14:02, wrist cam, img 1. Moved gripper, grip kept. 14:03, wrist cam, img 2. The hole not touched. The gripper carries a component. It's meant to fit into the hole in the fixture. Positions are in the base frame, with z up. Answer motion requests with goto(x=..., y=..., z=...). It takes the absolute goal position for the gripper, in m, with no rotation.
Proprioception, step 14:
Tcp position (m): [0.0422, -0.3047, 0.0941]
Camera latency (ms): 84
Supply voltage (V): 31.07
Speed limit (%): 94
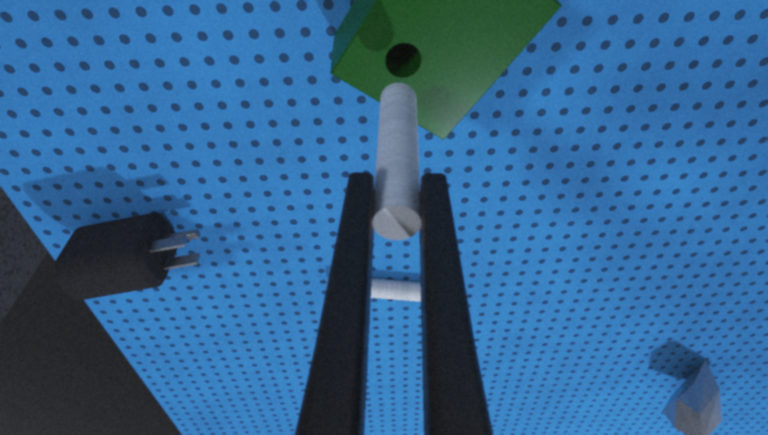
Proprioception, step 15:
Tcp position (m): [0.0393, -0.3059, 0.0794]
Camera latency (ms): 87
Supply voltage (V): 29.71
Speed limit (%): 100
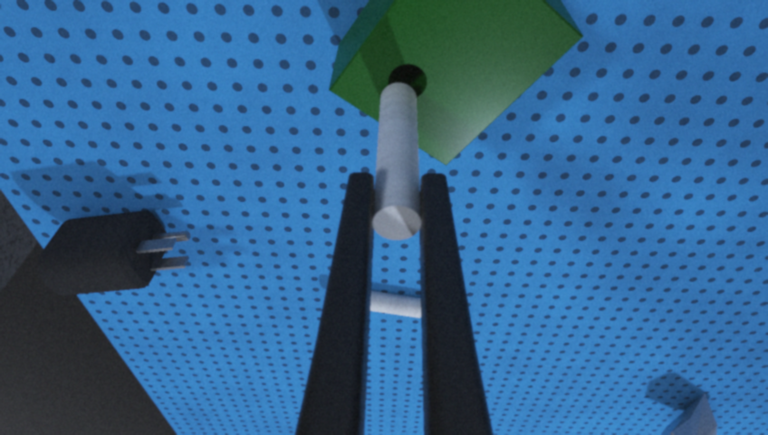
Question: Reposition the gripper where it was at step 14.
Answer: goto(x=0.0422, y=-0.3047, z=0.0941)
